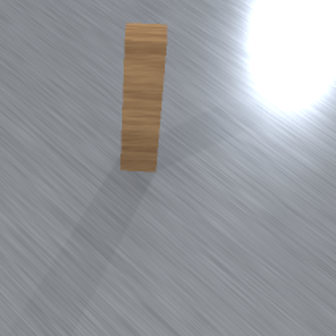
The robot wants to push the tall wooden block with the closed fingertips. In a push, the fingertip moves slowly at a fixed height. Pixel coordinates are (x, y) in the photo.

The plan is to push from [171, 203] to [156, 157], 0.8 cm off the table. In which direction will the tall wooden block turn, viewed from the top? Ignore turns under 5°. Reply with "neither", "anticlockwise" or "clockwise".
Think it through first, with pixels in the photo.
In the photo, it goes mostly up.
The center of mass is at [142, 103]. Projected to the push's height, it's at [139, 152].
The push's line passes right of the center of mass.
Pushing up, right of the center of mass, turns it counterclockwise.
Answer: anticlockwise
